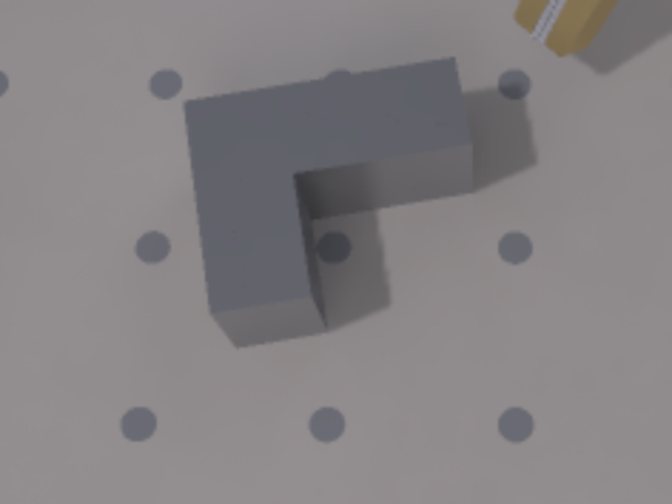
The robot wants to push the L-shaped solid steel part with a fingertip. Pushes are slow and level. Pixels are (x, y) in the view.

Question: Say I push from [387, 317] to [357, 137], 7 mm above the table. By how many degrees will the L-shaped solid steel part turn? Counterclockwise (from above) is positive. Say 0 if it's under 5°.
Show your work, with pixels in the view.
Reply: In the view, it goes mostly up.
The center of mass is at [312, 185]. Projected to the push's height, it's at [316, 197].
The push's line passes right of the center of mass.
Pushing up, right of the center of mass, turns it counterclockwise.
Answer: 47
